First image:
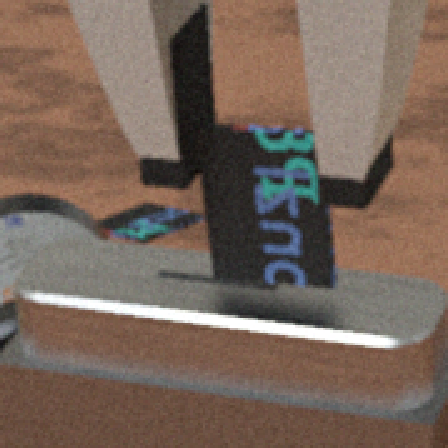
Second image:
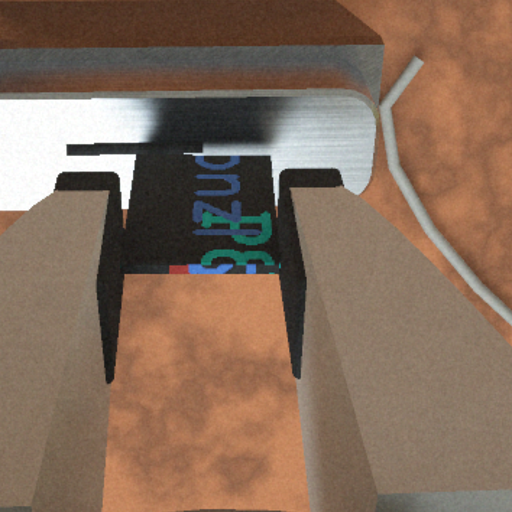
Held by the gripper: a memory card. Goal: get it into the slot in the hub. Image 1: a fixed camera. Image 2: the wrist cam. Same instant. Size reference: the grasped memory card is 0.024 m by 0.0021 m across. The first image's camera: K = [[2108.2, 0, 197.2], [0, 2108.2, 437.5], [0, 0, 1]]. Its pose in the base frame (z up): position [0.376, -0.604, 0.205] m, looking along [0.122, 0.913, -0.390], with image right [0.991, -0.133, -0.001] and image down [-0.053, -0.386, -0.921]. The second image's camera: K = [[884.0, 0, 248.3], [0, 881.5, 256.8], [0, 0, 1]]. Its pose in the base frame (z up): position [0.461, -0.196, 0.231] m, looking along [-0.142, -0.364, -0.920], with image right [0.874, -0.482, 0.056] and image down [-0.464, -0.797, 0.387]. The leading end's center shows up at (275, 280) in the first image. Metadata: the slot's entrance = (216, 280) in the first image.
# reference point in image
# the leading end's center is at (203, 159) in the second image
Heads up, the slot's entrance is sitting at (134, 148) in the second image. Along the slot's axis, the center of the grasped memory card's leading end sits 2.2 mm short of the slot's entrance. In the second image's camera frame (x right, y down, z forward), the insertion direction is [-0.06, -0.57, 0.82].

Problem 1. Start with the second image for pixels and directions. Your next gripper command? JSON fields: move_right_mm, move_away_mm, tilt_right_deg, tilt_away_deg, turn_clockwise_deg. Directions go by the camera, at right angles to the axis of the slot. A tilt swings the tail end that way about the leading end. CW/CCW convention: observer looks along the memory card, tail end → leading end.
{"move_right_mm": -12.3, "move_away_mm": -0.2, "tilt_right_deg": 1, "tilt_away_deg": -2, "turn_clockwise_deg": 0}
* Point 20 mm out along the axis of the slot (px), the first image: (208, 186)
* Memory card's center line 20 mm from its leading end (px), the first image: (264, 187)
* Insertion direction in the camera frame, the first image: [0.08, 0.82, 0.56]
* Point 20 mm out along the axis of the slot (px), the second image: (128, 207)
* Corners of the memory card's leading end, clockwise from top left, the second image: (135, 154), (270, 154), (270, 164), (136, 164)
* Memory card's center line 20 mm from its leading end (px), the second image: (201, 223)
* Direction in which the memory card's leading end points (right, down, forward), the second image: [-0.03, -0.61, 0.80]
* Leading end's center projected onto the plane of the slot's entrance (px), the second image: (203, 153)
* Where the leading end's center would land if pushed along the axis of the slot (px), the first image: (275, 291)
